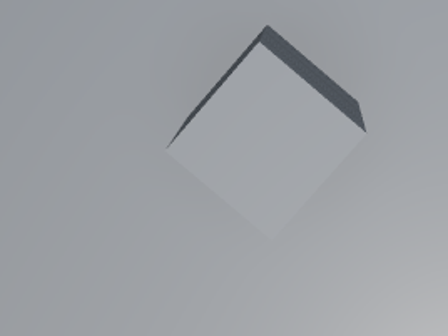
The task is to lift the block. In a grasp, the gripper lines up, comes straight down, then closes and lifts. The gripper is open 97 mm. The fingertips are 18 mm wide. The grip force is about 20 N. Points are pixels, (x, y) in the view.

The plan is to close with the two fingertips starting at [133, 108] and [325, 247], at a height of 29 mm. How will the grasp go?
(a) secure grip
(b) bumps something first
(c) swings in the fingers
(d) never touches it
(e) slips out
a
